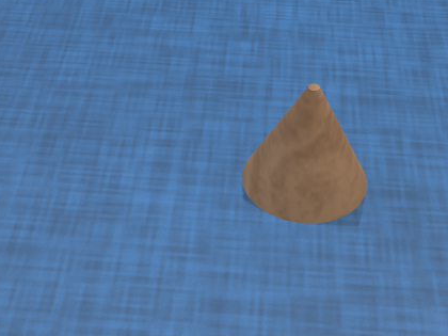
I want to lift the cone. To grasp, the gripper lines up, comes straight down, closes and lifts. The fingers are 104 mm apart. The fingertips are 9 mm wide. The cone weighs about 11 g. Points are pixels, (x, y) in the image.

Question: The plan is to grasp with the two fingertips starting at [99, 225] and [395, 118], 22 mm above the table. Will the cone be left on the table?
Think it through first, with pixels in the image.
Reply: Way in: clear.
The fingers overlap it by 12 mm from their tips.
They only catch its edge, so the first finger pushes it aside.
Answer: Yes
